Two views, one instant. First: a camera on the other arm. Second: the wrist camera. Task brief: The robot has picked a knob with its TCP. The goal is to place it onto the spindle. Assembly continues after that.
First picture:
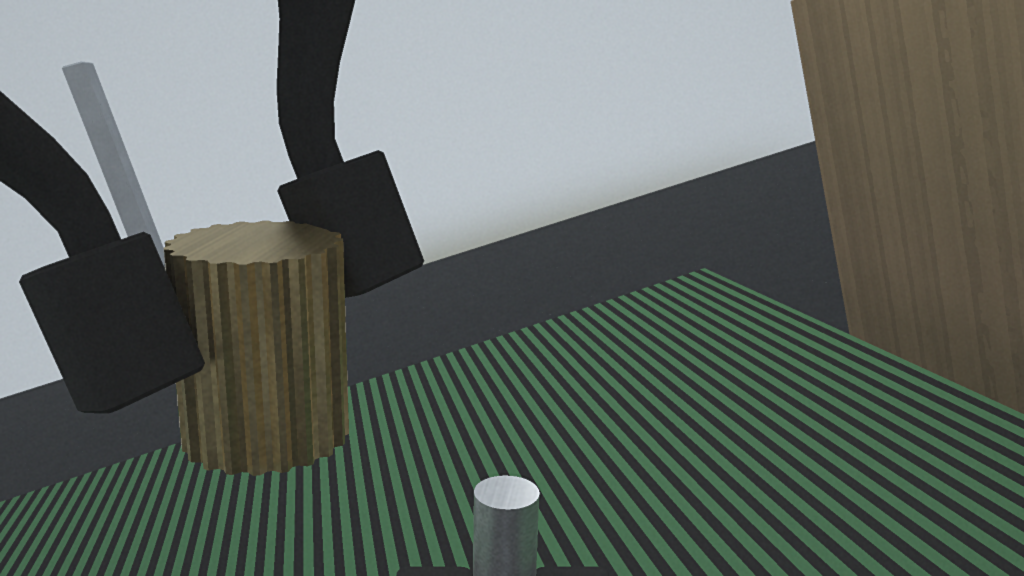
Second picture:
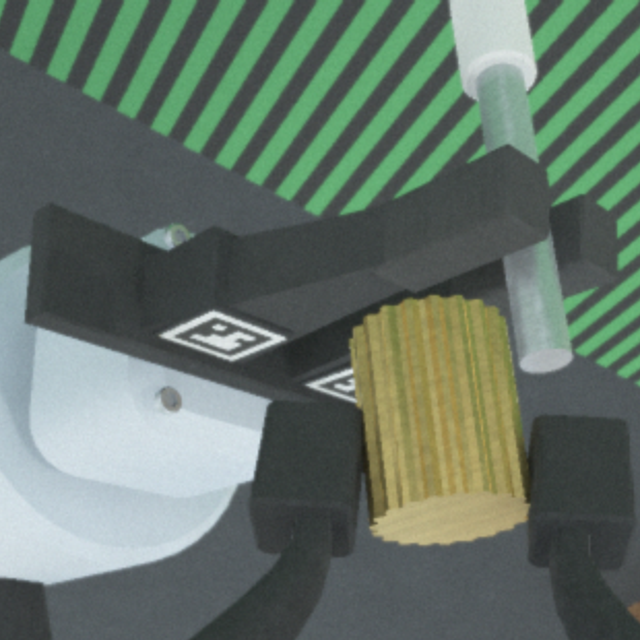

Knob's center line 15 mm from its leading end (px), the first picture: (259, 315)

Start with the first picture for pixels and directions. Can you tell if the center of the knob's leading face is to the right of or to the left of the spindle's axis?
Left
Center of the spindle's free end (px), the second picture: (546, 360)
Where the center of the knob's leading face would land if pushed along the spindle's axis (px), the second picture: (422, 294)
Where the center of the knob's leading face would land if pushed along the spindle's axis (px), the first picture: (269, 477)
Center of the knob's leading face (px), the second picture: (428, 335)
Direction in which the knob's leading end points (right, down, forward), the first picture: [-0.02, 0.96, 0.30]
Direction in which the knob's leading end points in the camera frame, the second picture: [-0.12, -0.95, 0.29]
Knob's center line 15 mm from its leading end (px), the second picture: (443, 449)
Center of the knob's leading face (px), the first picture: (267, 435)

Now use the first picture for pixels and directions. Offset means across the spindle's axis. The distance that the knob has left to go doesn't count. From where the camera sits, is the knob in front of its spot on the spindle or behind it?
behind

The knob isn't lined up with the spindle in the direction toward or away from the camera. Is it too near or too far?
Too far

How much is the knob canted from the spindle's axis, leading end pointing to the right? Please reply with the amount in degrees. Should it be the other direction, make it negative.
0

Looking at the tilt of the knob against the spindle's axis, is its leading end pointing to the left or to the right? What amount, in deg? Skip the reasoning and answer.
0°
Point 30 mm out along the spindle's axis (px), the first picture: (513, 244)
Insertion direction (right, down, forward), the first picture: [-0.02, 0.96, 0.30]
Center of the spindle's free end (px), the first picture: (506, 491)
